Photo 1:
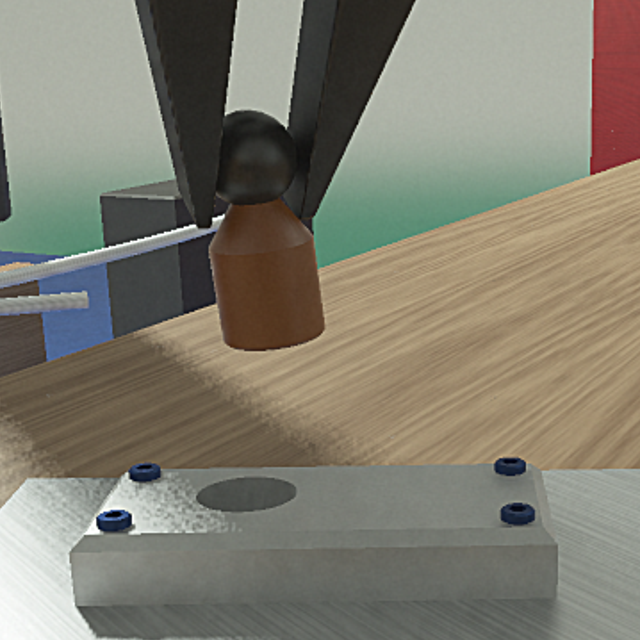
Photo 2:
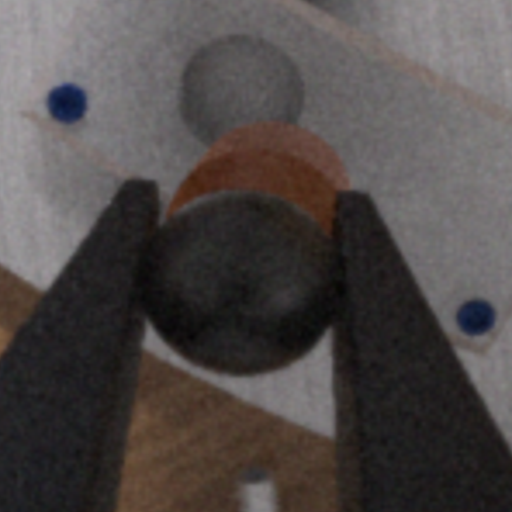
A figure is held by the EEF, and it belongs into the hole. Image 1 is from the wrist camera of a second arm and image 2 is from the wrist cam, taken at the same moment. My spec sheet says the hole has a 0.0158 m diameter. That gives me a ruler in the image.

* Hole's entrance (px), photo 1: (247, 493)
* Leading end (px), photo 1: (274, 336)
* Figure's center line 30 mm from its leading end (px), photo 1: (244, 131)
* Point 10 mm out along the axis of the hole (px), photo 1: (243, 433)
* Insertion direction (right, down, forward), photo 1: [0.01, 0.95, 0.30]
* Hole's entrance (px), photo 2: (240, 95)
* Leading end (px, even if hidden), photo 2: (271, 195)
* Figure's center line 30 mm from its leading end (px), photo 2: (234, 302)
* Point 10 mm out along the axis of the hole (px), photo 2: (238, 107)
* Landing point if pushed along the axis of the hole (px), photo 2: (268, 145)
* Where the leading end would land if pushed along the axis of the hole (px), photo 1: (284, 501)
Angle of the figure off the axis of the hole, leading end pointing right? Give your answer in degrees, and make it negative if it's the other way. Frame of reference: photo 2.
5
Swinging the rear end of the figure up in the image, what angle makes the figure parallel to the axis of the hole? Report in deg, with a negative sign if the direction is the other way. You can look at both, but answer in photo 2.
0
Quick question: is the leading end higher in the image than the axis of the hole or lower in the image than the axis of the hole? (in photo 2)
Lower
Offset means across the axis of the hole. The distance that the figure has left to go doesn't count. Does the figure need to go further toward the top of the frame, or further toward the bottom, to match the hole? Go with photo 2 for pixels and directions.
Further toward the top
